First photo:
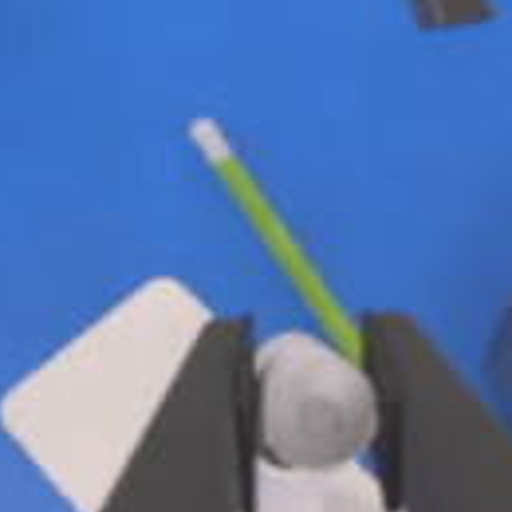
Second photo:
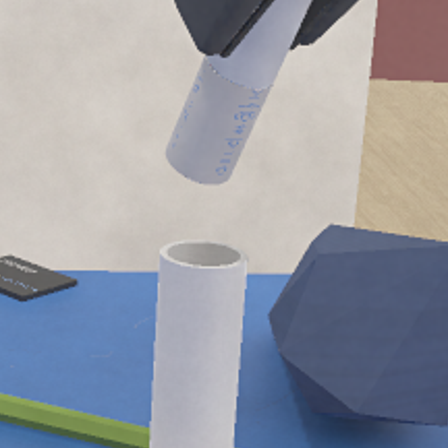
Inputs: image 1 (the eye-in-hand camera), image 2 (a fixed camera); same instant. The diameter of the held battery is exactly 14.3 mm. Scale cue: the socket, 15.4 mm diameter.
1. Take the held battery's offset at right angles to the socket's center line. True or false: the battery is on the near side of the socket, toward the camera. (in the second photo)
False
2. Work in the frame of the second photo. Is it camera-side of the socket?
No.
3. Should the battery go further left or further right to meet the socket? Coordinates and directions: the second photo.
right
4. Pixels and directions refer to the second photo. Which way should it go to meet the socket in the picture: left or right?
Right
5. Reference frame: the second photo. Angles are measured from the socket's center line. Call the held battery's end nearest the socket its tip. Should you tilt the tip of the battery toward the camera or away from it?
toward
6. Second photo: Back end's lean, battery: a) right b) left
a
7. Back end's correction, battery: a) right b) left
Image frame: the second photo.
b
